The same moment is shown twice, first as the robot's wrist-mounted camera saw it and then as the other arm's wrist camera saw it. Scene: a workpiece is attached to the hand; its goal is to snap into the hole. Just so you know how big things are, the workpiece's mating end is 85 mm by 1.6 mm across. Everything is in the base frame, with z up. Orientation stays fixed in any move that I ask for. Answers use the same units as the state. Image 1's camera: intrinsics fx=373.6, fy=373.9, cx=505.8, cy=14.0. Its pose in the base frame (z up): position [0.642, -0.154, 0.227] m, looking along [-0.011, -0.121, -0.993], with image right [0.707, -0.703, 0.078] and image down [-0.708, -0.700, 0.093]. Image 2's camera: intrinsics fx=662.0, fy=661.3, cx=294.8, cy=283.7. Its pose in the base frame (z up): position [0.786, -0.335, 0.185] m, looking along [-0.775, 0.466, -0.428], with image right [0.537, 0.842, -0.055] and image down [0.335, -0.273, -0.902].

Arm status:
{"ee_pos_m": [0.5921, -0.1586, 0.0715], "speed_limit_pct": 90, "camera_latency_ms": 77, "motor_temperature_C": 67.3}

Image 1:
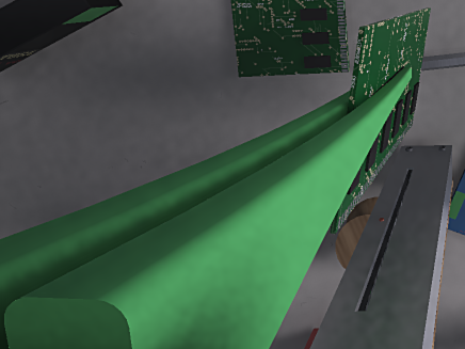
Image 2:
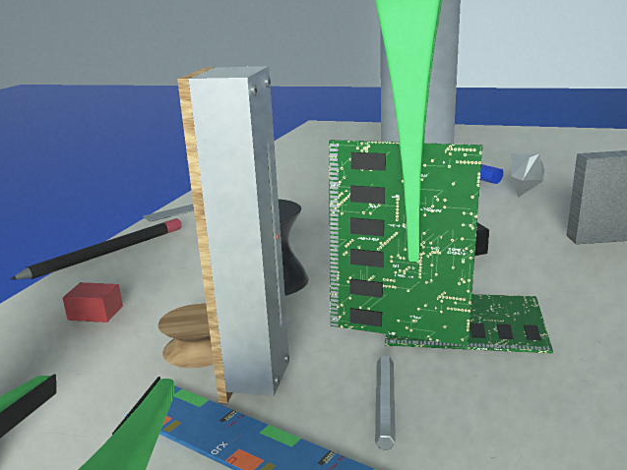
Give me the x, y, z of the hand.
[0.5921, -0.1586, 0.0715]
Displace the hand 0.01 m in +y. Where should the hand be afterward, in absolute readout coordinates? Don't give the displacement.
[0.5921, -0.1486, 0.0715]
